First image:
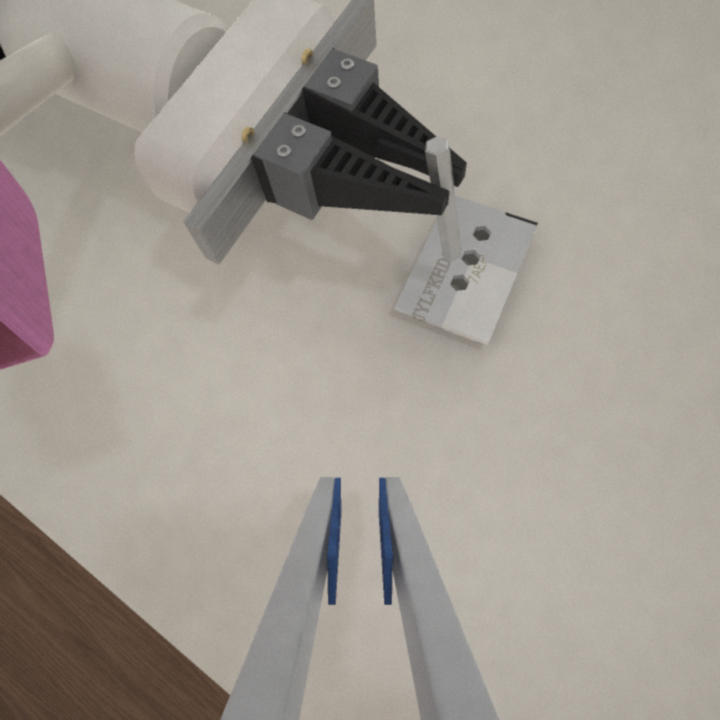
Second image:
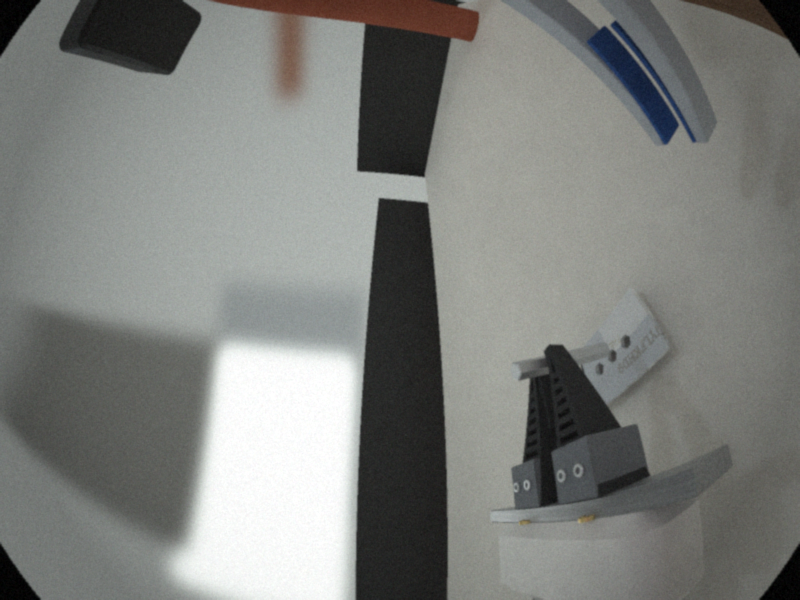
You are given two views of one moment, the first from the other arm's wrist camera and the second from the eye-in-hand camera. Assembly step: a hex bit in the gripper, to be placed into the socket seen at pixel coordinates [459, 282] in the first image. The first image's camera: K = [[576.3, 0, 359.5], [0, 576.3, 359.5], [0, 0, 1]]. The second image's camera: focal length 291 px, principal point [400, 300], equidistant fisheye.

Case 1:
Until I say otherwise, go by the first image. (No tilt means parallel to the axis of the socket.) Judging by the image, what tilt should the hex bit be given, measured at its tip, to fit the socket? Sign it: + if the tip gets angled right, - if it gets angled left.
-9°
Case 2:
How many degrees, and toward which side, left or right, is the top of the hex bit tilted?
9 degrees, left
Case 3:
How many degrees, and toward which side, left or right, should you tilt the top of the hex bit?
9 degrees, right
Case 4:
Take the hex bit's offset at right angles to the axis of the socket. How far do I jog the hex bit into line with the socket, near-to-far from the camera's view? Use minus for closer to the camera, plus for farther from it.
-1 mm
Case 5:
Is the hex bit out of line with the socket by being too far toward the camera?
No
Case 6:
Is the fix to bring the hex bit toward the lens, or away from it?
Toward the lens, 1 mm.
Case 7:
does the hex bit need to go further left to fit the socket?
no
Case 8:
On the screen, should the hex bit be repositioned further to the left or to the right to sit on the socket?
It should be repositioned further to the right.
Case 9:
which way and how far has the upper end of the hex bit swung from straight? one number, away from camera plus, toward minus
+4°
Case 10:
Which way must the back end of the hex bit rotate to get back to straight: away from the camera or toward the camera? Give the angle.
Toward the camera, 4°
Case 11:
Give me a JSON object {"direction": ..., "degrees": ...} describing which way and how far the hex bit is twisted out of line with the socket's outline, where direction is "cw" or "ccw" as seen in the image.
{"direction": "ccw", "degrees": 19}
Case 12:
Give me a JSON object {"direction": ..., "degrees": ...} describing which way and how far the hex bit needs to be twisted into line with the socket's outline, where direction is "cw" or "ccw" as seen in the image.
{"direction": "cw", "degrees": 19}
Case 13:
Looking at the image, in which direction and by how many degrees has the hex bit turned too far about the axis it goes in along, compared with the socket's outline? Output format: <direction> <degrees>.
counterclockwise 19
